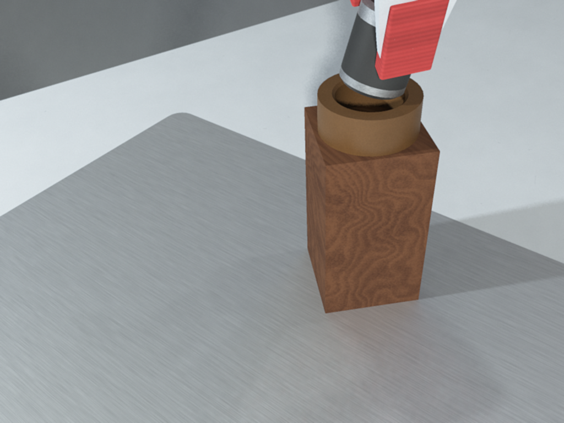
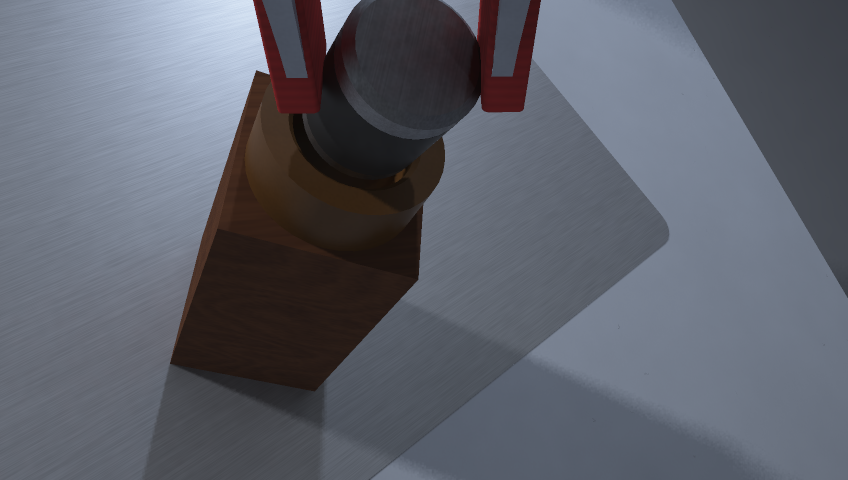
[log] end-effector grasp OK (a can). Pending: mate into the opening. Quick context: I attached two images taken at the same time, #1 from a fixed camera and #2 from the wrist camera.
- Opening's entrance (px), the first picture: (369, 92)
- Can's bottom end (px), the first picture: (370, 85)
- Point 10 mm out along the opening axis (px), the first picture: (371, 71)
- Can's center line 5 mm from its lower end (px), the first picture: (374, 74)
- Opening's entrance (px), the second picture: (357, 131)
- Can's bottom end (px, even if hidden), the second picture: (362, 122)
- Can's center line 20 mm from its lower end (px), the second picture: (391, 86)
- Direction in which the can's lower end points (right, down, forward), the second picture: [-0.38, 0.22, 0.90]
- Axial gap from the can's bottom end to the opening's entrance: 3.6 mm
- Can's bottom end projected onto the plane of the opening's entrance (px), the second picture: (357, 131)
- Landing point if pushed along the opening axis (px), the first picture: (369, 92)

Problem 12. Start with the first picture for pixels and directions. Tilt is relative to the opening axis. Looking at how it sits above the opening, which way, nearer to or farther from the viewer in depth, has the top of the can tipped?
Away from the viewer

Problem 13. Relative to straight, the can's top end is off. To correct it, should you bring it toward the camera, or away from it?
toward

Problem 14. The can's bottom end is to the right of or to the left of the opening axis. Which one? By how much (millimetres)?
0.0 mm

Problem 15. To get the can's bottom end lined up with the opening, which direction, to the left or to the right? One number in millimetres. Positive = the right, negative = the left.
0.0

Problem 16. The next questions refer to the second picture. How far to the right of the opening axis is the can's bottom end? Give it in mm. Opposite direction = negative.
0.0
